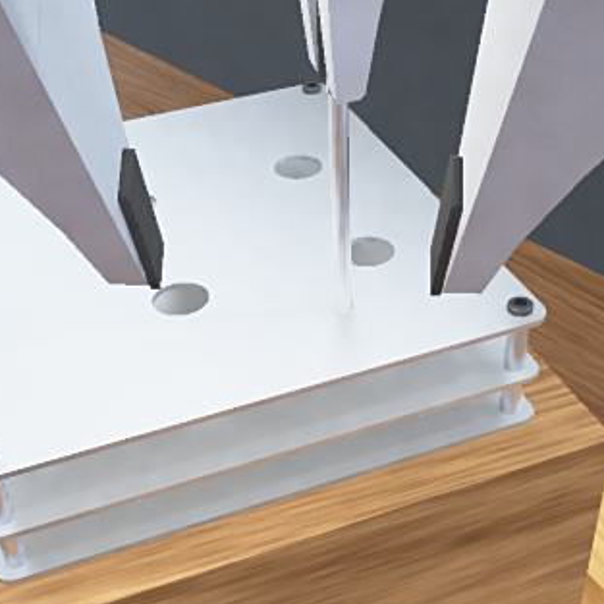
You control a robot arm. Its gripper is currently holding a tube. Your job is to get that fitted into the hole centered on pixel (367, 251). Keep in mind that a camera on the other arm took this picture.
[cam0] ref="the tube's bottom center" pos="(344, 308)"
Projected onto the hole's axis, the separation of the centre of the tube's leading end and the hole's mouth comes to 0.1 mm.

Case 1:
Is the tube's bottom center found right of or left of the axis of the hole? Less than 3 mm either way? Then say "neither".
left

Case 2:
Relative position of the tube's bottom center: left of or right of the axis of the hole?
left

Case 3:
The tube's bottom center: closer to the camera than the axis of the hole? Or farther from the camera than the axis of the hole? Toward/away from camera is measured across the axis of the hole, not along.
closer

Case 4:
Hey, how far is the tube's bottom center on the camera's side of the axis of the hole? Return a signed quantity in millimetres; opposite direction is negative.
24.2

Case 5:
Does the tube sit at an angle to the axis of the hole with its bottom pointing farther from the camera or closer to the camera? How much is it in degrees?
0°

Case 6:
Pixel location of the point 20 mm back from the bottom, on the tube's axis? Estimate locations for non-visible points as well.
(341, 233)

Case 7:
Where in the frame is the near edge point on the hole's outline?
(367, 266)

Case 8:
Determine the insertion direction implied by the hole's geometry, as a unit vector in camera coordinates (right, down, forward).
[0.04, 0.75, 0.66]

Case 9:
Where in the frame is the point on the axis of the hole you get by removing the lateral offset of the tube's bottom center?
(367, 250)

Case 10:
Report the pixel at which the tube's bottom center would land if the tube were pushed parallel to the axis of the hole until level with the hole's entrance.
(344, 308)

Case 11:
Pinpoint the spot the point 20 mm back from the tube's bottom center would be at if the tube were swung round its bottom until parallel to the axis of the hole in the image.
(341, 233)
